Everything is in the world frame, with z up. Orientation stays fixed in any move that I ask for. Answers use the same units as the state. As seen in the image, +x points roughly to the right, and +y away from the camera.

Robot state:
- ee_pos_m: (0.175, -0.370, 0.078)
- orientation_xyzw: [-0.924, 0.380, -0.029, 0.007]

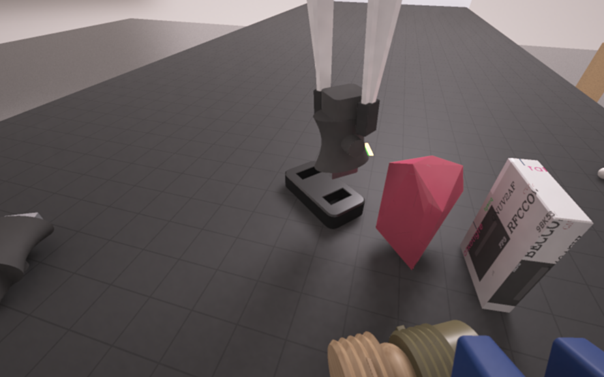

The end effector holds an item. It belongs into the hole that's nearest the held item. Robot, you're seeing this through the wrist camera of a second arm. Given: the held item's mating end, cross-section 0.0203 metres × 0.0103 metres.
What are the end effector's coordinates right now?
(0.175, -0.370, 0.078)
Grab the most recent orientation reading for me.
[-0.924, 0.380, -0.029, 0.007]
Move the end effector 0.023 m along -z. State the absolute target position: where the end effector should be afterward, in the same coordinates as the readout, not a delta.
(0.175, -0.370, 0.055)
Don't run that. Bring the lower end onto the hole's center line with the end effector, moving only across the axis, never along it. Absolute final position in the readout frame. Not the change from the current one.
(0.175, -0.366, 0.078)
